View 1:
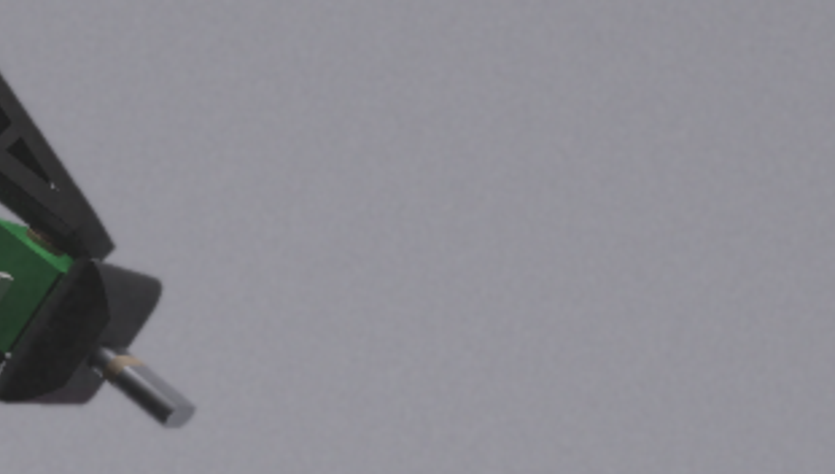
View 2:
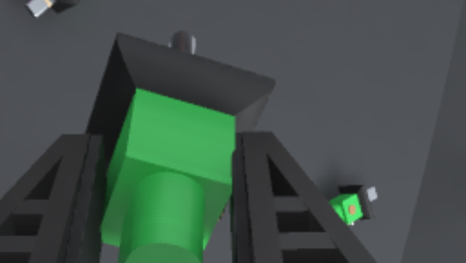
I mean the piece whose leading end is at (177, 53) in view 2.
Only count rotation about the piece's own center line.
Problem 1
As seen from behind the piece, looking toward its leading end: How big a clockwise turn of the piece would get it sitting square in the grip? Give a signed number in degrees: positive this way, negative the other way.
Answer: -20
